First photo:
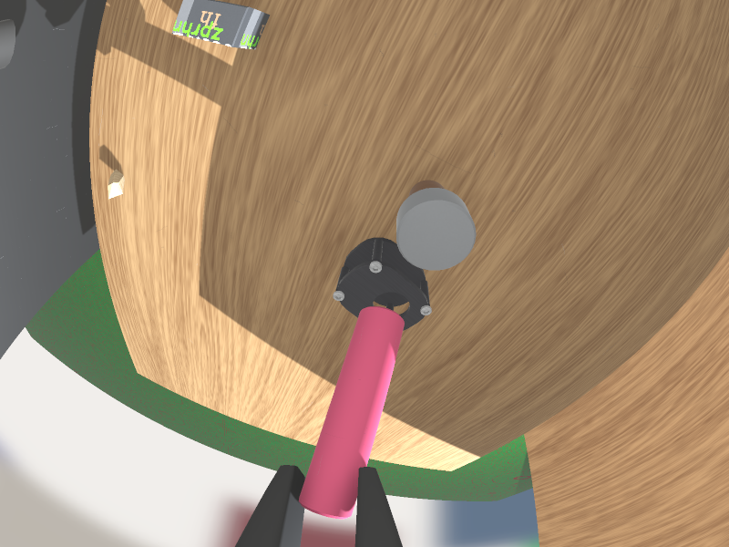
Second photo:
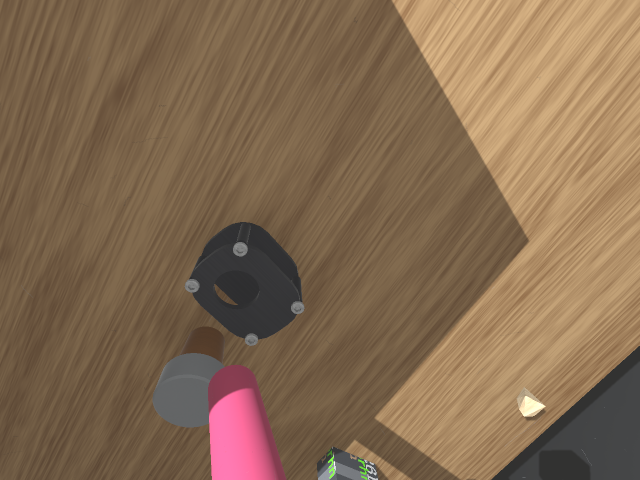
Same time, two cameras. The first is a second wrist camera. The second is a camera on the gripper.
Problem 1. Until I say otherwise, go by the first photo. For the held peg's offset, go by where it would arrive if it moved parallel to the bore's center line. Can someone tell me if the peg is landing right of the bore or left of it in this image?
It's landing left of it.
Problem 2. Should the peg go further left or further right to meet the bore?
right
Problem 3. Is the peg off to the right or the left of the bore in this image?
The left
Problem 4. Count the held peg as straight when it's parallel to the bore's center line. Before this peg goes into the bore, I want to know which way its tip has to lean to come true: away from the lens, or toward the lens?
Away from the lens
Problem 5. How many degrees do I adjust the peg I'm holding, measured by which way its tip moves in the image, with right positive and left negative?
-10°
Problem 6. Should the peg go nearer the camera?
No
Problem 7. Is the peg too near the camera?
Yes
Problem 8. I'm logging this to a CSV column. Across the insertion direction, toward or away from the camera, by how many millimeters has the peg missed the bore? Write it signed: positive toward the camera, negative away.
24.9
